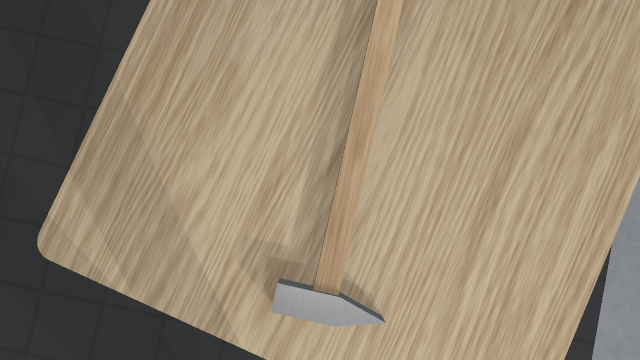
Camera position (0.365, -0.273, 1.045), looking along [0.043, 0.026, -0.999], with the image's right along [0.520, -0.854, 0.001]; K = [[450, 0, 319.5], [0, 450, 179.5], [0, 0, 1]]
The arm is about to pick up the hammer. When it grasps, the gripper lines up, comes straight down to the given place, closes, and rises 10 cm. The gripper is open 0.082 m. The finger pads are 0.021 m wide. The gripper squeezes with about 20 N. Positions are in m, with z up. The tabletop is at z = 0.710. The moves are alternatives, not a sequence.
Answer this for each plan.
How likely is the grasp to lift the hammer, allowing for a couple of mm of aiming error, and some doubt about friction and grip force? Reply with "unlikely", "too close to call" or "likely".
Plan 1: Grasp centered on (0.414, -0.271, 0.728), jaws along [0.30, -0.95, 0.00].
unlikely
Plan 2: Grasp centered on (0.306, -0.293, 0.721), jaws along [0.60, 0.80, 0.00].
likely
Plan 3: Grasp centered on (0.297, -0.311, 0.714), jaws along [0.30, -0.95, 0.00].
unlikely
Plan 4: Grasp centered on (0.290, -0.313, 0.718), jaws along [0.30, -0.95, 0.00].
unlikely
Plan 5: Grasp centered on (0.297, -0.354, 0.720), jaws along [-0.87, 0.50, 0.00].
too close to call
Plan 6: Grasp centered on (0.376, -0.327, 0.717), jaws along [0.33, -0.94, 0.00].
unlikely
